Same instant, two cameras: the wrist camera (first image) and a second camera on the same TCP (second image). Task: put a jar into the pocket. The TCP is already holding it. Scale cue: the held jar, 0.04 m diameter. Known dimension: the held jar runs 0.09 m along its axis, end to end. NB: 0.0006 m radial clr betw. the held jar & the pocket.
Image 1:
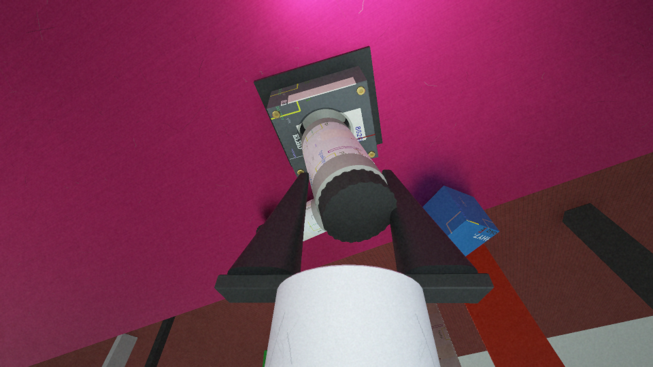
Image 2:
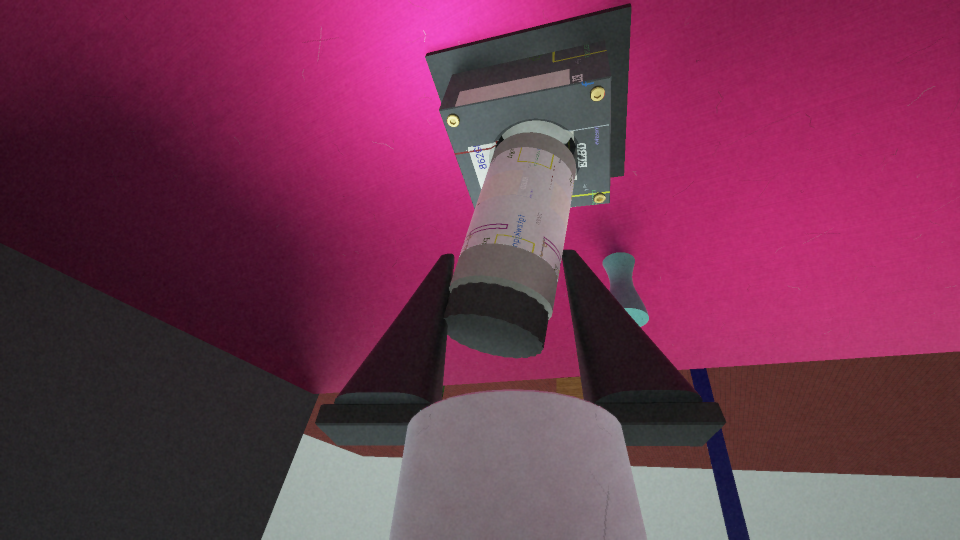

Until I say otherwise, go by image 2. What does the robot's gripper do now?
Swing the jar's tail end 7 degrees to the right and 7 degrees nearer to the camera, pivoting on its leading end. Move the jar 2.7 mm further from the camera. Then guide it straight in.
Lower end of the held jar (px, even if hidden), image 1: [326, 142]
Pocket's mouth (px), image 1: [325, 134]
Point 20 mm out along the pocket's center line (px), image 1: [327, 148]
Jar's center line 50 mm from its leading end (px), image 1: [341, 174]
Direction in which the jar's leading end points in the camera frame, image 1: [-0.19, -0.54, 0.82]
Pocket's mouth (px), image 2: [534, 161]
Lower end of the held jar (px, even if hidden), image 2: [533, 164]
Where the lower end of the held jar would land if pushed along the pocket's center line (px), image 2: [534, 157]
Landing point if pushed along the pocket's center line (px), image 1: [325, 137]
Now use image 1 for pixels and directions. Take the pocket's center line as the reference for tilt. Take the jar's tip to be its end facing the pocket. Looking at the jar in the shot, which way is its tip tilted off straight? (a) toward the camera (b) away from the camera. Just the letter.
b
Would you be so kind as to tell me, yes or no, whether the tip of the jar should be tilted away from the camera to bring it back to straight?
No
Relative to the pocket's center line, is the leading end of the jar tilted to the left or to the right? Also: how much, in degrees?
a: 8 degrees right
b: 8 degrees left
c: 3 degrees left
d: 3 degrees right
b
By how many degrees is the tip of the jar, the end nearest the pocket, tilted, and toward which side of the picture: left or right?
8° to the left
